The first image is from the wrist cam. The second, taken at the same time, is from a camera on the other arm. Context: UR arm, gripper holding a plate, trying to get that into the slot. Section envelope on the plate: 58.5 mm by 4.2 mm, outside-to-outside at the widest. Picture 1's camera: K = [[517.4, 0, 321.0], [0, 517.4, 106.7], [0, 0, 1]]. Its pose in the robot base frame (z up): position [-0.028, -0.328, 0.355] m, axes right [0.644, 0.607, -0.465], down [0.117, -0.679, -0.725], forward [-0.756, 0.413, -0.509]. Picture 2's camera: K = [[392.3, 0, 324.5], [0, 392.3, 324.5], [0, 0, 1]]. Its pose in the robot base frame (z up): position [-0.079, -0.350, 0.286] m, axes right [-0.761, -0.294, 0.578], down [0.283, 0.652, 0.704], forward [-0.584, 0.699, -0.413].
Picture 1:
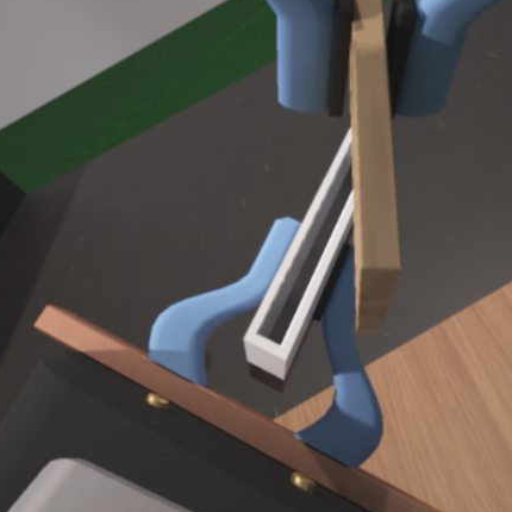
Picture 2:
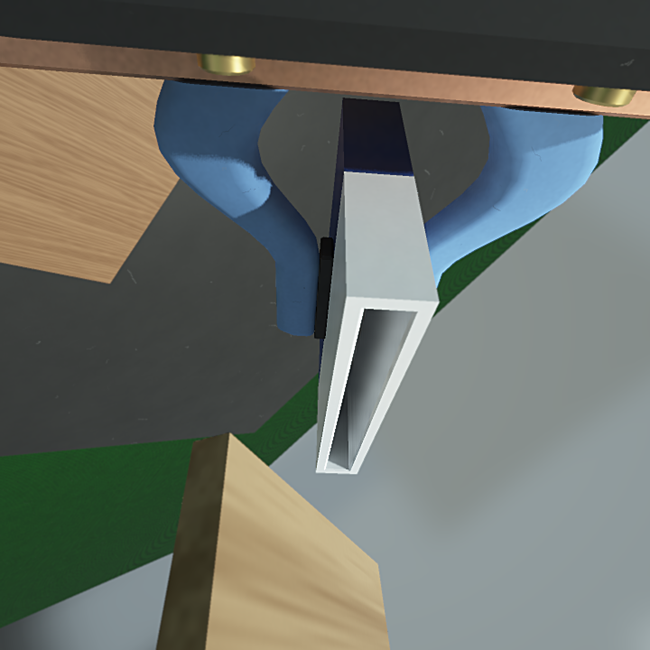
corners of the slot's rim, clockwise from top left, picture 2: (364, 310), (413, 313), (348, 471), (325, 470)
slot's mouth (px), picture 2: (353, 420)
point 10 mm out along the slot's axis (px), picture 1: (331, 199)
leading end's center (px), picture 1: (362, 188)
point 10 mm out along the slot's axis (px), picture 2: (355, 481)
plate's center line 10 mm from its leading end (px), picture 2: (320, 601)
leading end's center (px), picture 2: (316, 522)
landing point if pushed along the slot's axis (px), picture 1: (353, 218)
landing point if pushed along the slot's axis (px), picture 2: (318, 424)
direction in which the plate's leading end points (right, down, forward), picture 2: [-0.07, -0.71, 0.70]
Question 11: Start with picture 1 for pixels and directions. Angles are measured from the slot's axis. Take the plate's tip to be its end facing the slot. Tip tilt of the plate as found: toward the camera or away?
As found, the tip is tilted 8° away from the camera.
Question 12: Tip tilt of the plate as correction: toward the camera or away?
As correction, the tip should be tilted 8° toward the camera.
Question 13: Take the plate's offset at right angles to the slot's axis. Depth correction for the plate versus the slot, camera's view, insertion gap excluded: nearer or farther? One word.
nearer
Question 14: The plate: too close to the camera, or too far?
Too far
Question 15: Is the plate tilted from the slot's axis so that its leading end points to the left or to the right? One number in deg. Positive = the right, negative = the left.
6
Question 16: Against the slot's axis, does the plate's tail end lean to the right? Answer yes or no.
no
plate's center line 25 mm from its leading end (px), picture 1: (364, 135)
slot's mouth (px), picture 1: (327, 218)
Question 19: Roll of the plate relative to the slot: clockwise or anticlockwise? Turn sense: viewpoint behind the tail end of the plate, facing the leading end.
anticlockwise
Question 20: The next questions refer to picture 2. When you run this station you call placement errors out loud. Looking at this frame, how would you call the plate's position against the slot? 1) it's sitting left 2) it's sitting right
1
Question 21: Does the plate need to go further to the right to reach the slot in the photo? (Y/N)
Y
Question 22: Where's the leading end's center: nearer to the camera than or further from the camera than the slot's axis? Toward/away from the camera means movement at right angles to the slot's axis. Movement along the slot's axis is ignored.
further
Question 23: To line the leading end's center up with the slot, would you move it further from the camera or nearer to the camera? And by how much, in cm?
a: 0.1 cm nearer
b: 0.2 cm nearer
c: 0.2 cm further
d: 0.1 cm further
b
